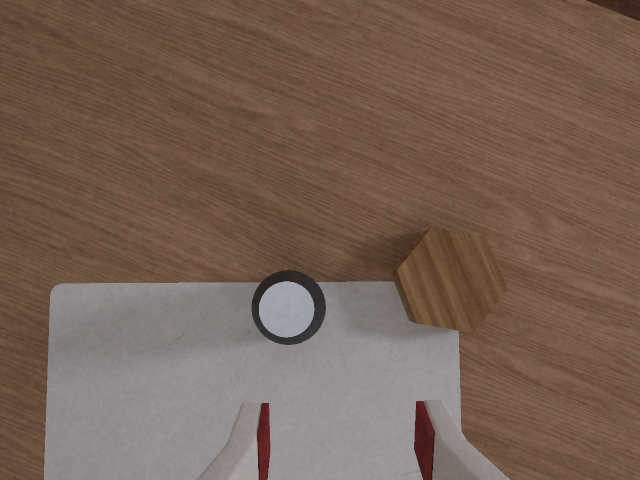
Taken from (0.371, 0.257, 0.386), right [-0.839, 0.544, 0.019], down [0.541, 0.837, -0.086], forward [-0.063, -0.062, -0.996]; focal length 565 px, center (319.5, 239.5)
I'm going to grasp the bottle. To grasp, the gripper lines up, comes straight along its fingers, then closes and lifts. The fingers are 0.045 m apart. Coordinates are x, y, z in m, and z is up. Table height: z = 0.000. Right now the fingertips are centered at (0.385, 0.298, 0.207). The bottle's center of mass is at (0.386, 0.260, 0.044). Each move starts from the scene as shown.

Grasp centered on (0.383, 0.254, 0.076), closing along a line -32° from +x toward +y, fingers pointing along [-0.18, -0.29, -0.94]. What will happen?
It's held firmly, and lifts cleanly.

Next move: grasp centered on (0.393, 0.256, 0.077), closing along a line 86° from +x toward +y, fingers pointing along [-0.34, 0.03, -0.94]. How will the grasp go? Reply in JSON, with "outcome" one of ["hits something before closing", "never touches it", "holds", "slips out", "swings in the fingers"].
{"outcome": "holds"}

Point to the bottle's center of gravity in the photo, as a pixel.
(290, 305)

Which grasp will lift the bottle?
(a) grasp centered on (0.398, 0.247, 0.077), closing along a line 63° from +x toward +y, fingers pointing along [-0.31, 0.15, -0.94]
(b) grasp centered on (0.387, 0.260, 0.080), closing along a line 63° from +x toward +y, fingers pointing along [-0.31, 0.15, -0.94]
(b)

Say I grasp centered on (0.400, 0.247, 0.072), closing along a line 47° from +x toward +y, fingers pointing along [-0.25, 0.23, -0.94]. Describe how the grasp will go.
It slips out of the fingers as they lift.

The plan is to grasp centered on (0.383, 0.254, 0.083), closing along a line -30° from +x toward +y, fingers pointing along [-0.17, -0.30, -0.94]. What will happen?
It's held firmly, and lifts cleanly.

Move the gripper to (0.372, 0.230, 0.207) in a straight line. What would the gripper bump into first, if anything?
Nothing
